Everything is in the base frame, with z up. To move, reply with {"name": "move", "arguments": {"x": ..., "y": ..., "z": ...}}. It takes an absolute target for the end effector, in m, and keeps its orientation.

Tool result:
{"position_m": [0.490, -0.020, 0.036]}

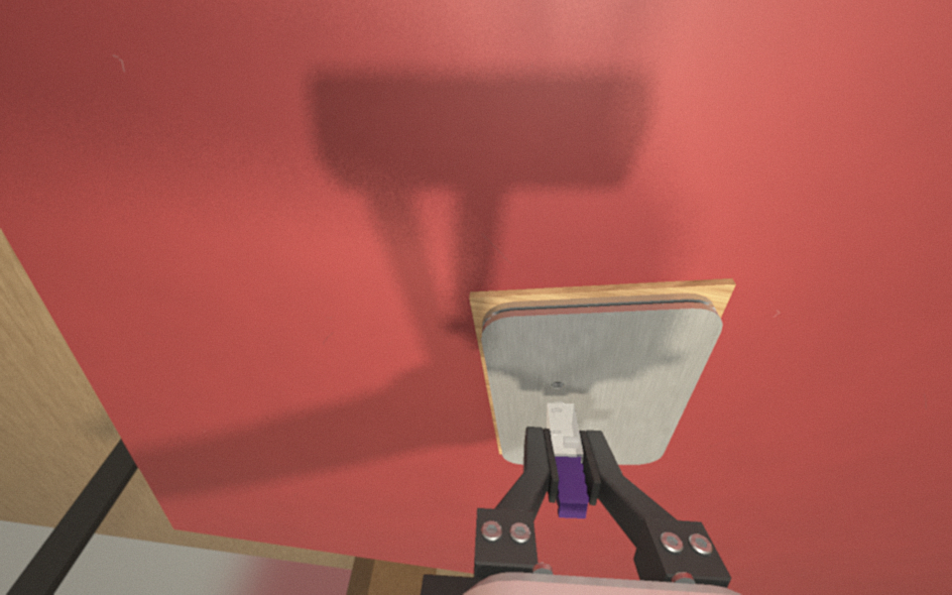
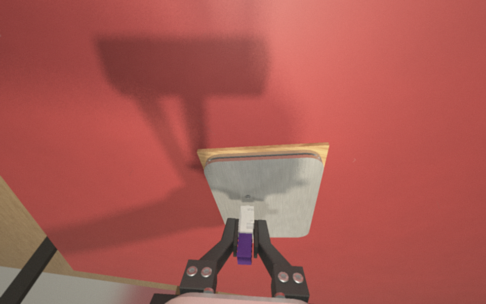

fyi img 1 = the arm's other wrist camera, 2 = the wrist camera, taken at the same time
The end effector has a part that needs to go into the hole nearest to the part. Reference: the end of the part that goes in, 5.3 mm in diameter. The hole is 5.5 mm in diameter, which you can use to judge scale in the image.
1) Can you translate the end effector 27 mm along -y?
{"name": "move", "arguments": {"x": 0.490, "y": -0.047, "z": 0.036}}
